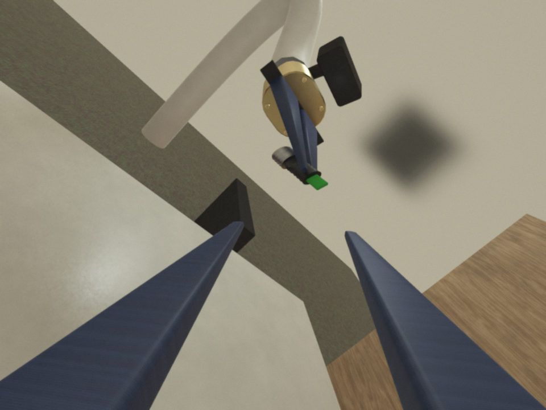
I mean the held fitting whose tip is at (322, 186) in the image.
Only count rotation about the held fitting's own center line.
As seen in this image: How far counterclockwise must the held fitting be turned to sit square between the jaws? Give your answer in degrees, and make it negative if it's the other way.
16
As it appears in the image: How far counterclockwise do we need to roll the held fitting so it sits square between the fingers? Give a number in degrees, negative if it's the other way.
16
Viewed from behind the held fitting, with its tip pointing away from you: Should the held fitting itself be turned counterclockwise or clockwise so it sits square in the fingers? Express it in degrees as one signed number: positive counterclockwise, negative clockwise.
-16
